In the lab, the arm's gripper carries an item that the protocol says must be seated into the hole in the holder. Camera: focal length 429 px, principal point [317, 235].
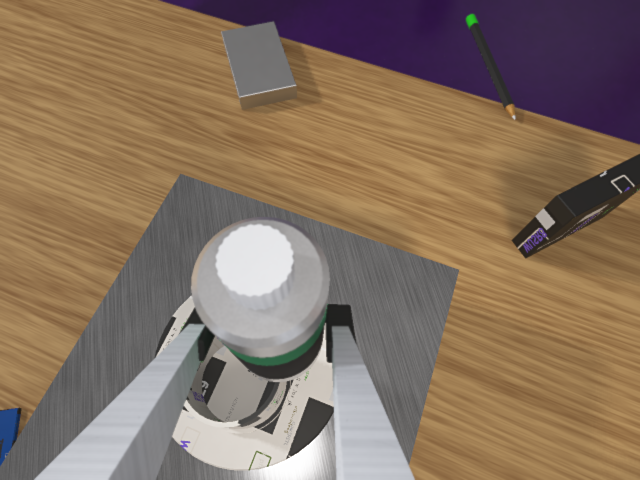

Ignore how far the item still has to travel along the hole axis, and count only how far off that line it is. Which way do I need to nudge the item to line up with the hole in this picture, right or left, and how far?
Left, 22 mm
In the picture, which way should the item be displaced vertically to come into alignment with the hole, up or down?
Down
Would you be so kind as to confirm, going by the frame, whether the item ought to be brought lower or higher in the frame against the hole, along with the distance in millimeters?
Lower, 13 mm
